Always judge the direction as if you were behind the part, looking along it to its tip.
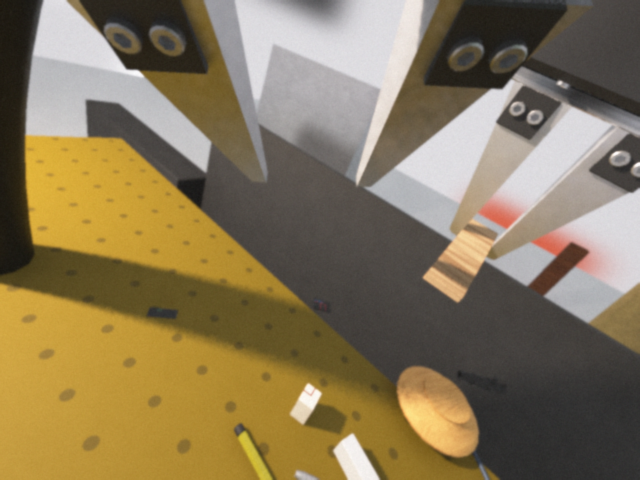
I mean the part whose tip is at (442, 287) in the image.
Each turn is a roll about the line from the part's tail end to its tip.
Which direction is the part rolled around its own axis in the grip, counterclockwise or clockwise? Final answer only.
Clockwise
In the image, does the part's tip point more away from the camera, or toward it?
Toward
